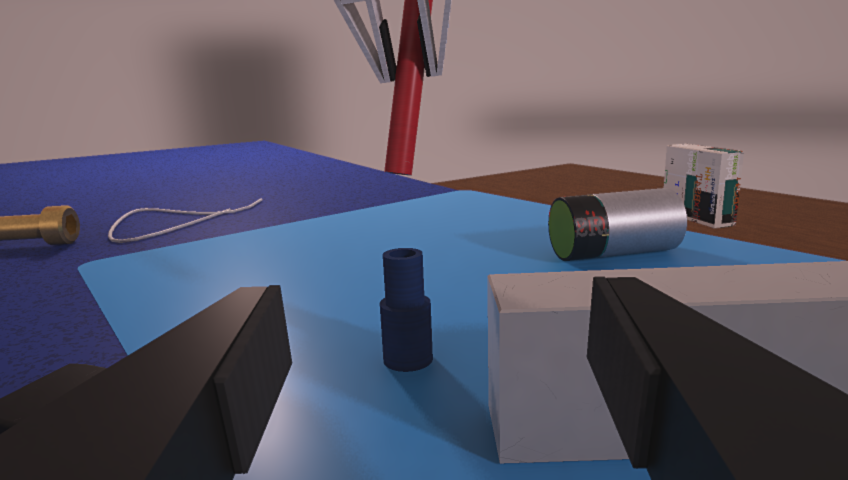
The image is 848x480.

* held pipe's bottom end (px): (398, 173)
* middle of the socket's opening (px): (402, 253)
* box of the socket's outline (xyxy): [388, 249, 416, 257]
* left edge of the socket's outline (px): (388, 254)
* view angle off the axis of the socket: 73 degrees
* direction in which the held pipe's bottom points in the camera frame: [-0.12, 0.99, 0.05]
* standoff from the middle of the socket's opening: 26.6 mm
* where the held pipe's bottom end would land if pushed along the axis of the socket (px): (402, 254)
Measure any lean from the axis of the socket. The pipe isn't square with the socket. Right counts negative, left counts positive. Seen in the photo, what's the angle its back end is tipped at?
-10°
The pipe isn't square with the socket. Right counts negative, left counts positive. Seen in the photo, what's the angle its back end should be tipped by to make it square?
10°
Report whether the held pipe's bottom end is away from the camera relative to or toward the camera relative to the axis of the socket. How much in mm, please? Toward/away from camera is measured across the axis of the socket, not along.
0.7 mm toward
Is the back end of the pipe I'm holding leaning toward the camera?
No.
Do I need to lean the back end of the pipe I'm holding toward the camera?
Yes.
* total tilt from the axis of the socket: 16 degrees
